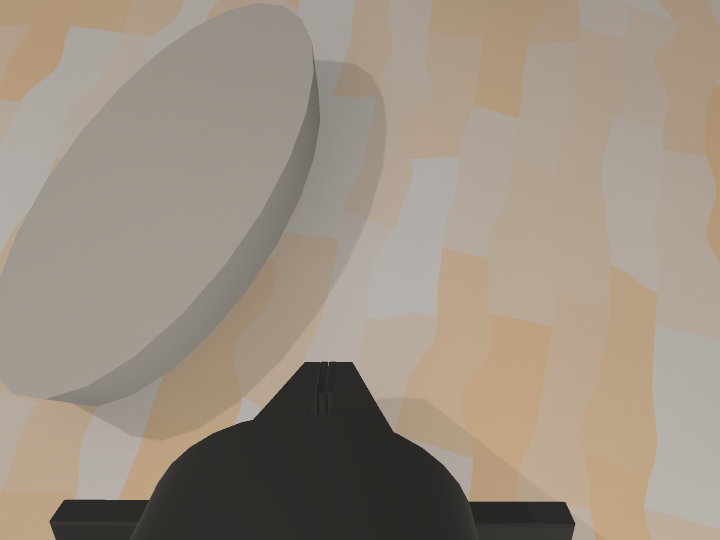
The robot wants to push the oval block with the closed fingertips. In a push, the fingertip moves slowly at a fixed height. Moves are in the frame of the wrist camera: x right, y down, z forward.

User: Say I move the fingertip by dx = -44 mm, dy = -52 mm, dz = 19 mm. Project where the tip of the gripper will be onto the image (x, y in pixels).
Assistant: (202, 214)

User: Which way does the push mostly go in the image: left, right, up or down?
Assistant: up

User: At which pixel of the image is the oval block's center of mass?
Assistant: (183, 190)

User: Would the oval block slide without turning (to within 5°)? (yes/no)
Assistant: yes
